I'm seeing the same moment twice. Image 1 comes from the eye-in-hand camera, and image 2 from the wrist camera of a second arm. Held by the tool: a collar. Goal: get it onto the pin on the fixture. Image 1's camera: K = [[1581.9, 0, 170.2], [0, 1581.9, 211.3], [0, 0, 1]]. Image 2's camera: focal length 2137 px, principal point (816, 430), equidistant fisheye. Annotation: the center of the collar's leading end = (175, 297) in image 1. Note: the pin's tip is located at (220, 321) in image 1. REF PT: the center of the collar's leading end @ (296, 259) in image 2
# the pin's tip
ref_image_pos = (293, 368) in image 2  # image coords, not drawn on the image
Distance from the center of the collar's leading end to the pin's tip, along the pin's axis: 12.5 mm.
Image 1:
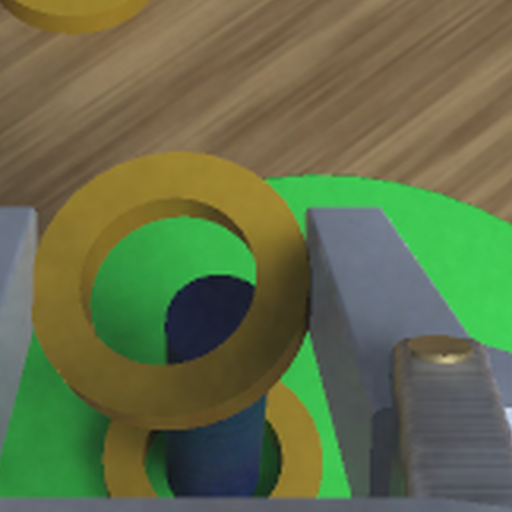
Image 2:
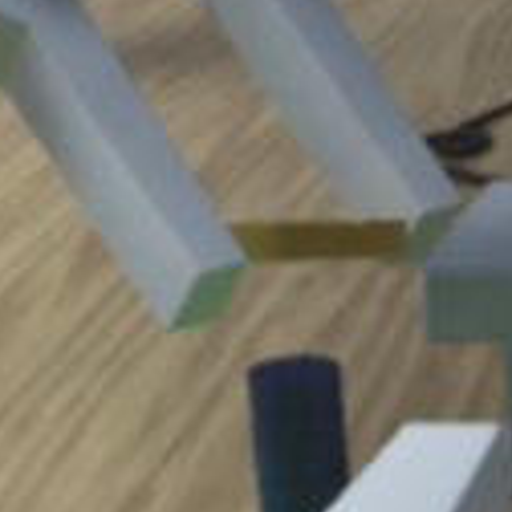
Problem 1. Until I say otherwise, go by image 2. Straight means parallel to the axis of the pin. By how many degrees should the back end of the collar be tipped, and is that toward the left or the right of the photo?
3°, toward the left.
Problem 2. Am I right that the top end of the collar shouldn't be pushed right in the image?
Yes
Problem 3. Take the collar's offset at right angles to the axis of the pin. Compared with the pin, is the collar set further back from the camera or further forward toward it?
Further back
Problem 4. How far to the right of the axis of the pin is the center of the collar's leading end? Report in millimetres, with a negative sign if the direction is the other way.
1
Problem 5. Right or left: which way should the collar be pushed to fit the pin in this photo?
It should be pushed to the left.
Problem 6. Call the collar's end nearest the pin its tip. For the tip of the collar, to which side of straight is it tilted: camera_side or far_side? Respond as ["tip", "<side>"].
["tip", "camera_side"]
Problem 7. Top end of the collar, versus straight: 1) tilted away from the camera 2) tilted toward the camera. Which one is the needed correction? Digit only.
2
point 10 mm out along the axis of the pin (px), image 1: (222, 275)
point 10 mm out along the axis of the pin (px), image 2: (287, 292)
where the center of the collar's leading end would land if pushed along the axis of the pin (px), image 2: (303, 353)
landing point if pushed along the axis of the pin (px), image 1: (175, 355)
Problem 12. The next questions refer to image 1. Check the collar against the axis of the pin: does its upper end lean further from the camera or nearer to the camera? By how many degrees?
9 degrees nearer
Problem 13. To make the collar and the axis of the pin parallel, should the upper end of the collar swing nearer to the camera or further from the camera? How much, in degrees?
9 degrees further
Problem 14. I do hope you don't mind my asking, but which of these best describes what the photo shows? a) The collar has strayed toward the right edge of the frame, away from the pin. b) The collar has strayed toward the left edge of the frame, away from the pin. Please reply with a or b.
b
